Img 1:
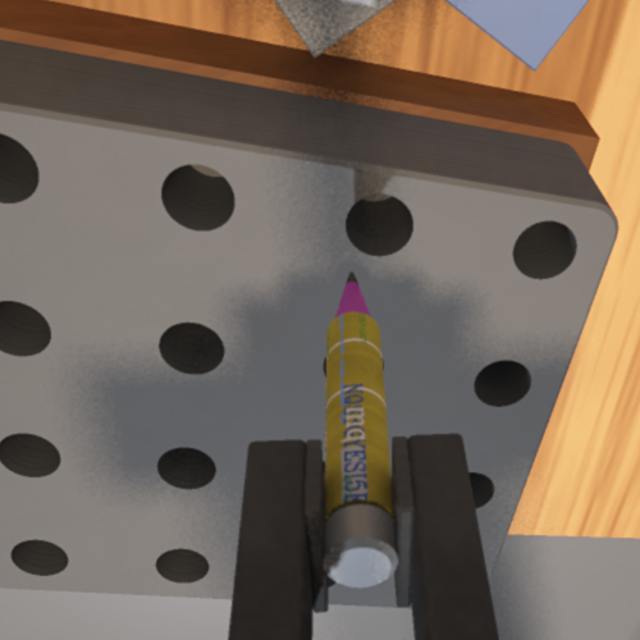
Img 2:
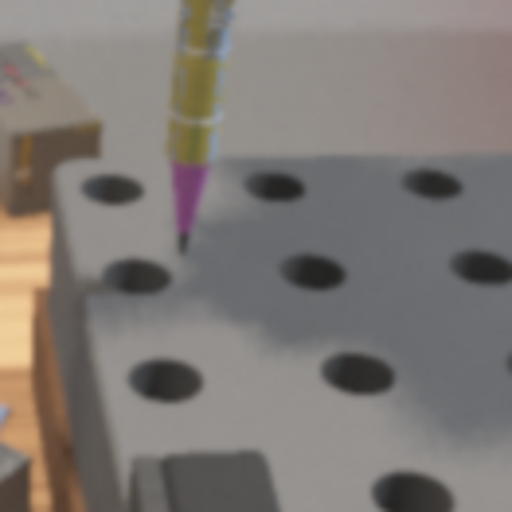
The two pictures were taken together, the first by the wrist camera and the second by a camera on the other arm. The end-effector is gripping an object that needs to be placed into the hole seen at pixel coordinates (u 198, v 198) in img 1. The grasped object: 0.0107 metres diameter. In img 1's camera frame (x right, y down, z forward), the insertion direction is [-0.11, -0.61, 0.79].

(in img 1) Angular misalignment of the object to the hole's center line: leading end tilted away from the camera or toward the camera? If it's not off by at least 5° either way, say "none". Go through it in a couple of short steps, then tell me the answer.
Leading end at (351, 273)
50 mm back along its center line: (356, 414)
If it were straight, that would be at (357, 412)
The difference has a component of 1.9 px away from the camera
At about 4.46 px/mm, that's 1.9 / 4.46 = 0.4 mm
Its rear end leans asin(0.4 / 50) = 0° that way
So: none
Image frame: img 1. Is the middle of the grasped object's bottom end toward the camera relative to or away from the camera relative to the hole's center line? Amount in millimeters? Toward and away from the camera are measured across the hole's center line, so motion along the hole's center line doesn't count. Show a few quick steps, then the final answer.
Img 1: leading end at (351, 273), hole at (198, 198)
Img 2: leading end at (181, 254), hole at (165, 380)
Let g be the gap along the axis, d the offset away from img 1's camera, and s the offset to the right in img 1
s ≈ 34.7 mm
In img 1 it looks 4.6 mm out along the axis: 0.43 g + 0.88 d - 0.19 s = 4.6
In img 2 it looks 27.7 mm out along the axis: 0.82 g + 0.12 d + 0.56 s = 27.7
Solving: g = 8.9 mm, d = 8.4 mm
So: Away, 8.4 mm
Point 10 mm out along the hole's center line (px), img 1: (192, 218)
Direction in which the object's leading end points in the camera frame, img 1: [-0.11, -0.61, 0.78]
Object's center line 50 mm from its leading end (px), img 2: (203, 38)
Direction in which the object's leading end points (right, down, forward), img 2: [-0.06, 0.81, 0.58]
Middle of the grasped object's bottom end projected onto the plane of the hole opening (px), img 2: (178, 288)
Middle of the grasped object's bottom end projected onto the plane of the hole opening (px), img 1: (351, 255)
